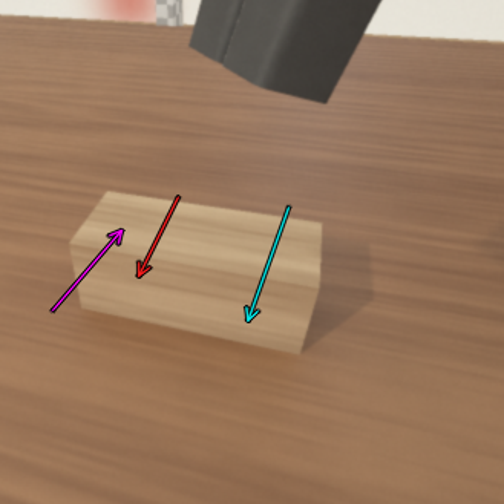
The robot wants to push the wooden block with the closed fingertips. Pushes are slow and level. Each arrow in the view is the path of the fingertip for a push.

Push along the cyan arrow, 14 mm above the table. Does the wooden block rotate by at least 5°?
Yes.
